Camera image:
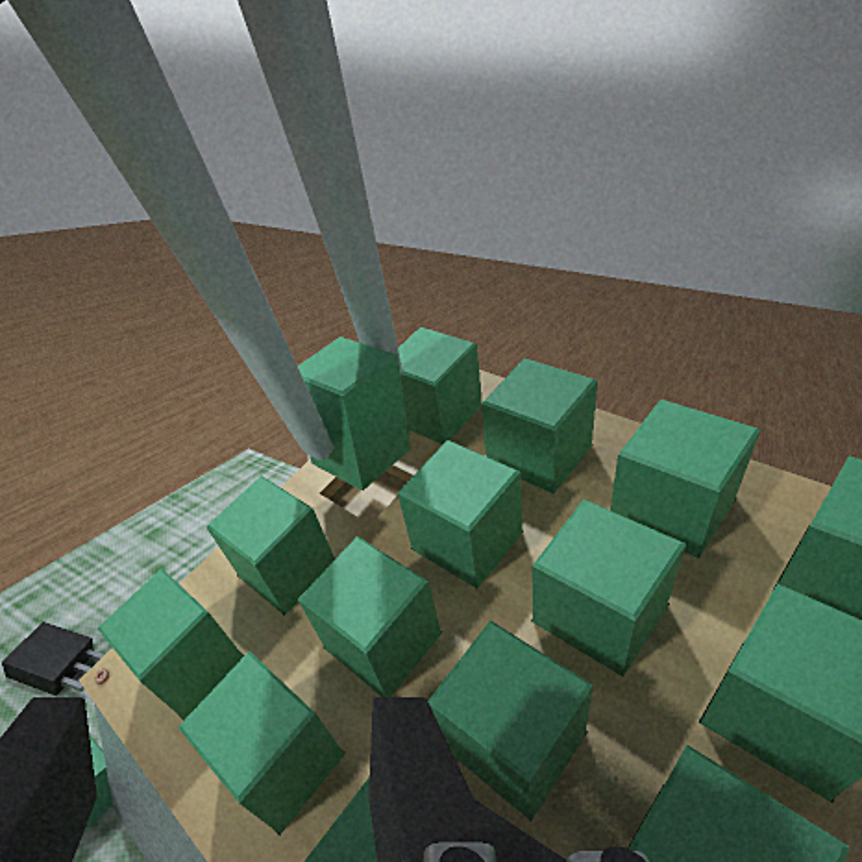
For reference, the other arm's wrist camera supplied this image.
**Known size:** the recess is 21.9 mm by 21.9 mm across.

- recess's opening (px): (366, 485)
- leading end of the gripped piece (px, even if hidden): (361, 458)
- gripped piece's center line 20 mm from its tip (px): (350, 405)
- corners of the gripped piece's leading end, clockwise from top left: (316, 465), (359, 431), (407, 452), (363, 490)
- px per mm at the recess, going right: 3.2
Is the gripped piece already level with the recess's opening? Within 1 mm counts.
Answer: no
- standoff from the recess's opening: 11.3 mm
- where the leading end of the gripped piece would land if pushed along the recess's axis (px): (368, 482)
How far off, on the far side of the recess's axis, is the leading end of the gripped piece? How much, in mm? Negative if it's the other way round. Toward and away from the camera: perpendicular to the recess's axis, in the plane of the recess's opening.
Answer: 0.8
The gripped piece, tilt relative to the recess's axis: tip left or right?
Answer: left
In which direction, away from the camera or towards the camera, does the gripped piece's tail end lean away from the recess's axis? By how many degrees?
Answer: 6° away
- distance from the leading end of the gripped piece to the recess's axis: 1.1 mm
